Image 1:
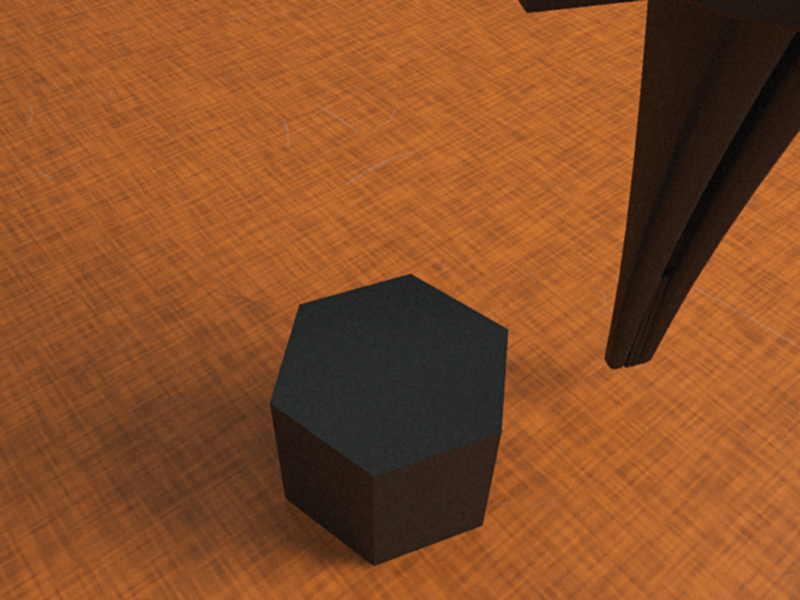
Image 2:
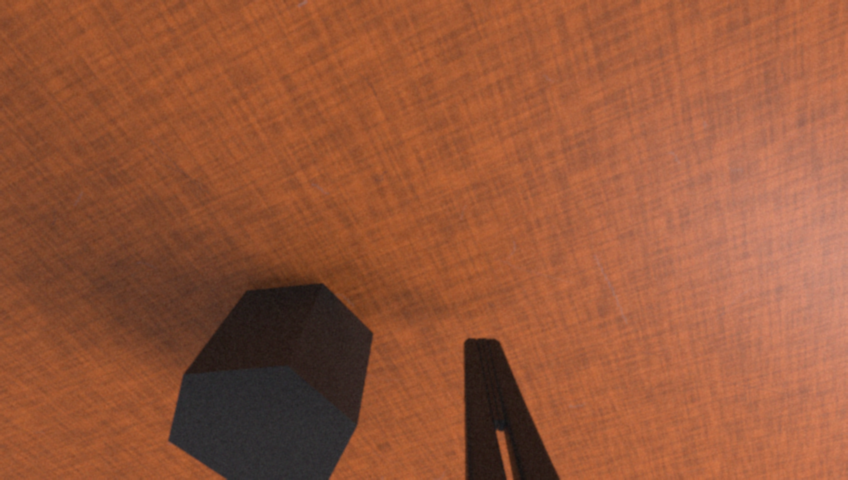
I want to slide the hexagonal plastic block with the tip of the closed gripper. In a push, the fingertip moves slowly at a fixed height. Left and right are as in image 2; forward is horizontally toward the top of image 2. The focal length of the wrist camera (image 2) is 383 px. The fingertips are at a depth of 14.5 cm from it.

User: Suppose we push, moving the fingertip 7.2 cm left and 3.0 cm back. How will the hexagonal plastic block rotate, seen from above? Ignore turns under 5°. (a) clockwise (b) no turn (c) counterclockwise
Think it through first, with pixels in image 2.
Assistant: The push goes from [481, 342] to [301, 400].
In image 2, it goes mostly left.
The center of mass is at [284, 380]. Projected to the push's height, it's at [293, 359].
The push's line passes below the center of mass.
Pushing left, below the center of mass, turns it clockwise.
Answer: a
